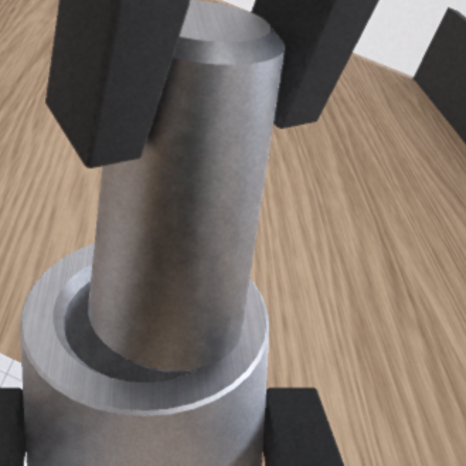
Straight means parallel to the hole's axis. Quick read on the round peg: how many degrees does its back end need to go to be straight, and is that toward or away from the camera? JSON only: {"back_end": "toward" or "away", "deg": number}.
{"back_end": "toward", "deg": 3}
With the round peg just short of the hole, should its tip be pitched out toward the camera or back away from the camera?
Back away from the camera
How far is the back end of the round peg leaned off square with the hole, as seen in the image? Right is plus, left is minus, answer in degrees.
6°
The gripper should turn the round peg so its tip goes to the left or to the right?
So the tip goes to the right.
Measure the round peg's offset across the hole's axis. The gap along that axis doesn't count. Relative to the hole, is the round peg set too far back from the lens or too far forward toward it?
Too far forward toward the lens, 5.1 mm.
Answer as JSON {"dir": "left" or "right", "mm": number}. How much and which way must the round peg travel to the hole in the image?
{"dir": "left", "mm": 2.7}
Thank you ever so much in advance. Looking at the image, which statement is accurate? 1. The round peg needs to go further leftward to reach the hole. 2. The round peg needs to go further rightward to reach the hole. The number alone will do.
1
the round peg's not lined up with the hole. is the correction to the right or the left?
to the left
